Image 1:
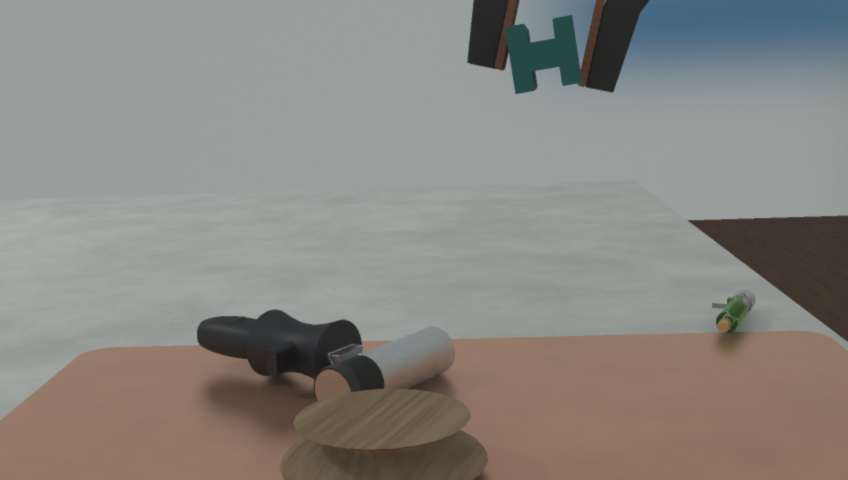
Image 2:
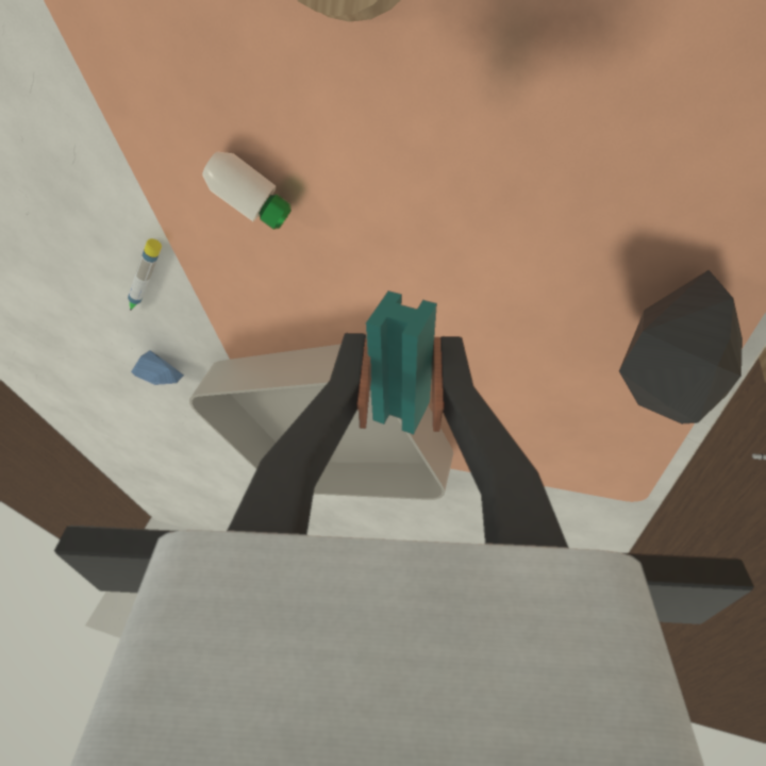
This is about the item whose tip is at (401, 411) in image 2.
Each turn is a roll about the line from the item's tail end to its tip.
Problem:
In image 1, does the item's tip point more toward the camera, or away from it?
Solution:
Toward

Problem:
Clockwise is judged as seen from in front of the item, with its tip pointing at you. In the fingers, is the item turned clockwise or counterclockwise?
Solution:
Counterclockwise
